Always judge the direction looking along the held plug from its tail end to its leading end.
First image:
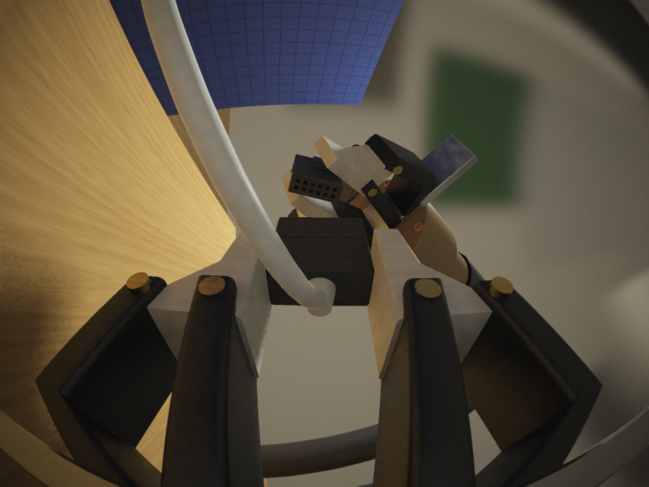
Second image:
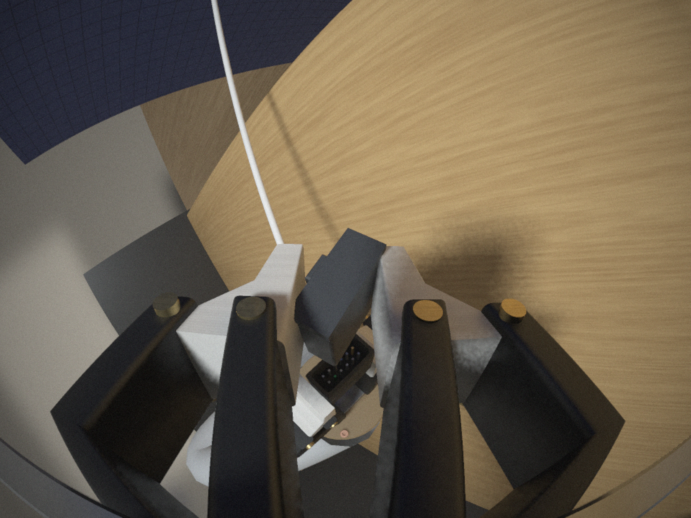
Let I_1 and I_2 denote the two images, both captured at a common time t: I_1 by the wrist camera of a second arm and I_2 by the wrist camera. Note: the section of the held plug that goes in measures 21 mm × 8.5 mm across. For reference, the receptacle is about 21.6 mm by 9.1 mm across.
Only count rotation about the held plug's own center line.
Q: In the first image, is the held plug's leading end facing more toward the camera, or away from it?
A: toward
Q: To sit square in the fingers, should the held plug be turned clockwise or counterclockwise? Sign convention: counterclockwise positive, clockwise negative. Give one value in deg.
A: 29
